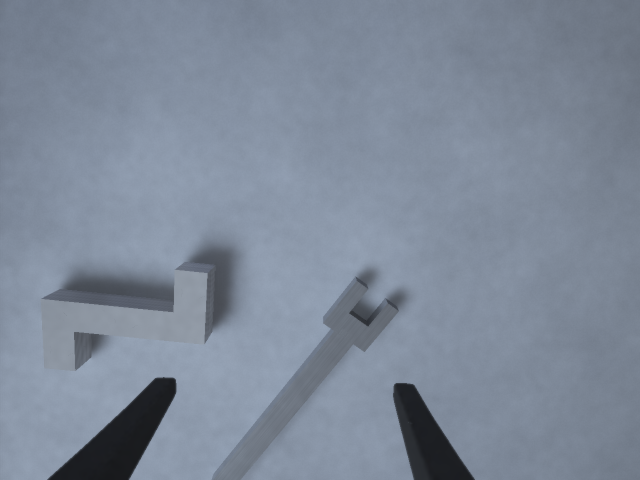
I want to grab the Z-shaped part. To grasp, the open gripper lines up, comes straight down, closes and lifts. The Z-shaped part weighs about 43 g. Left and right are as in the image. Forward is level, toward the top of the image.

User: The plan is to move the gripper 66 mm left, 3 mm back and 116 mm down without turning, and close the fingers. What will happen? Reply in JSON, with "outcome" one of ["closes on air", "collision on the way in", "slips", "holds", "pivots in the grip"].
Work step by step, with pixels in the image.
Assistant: Open fingertips: (138, 277) and (249, 279)
Their height above the table: 7 mm
Way in: clear.
The fingers overlap it by 11 mm from their tips.
Width at the pads: 18 mm
Once gripped, the pads press on it head-on.
Weight: about 43 g
Center of mass: (130, 316), 48 mm horizontally from the middle of where it's gripped
The pads can hold that.
Answer: {"outcome": "holds"}
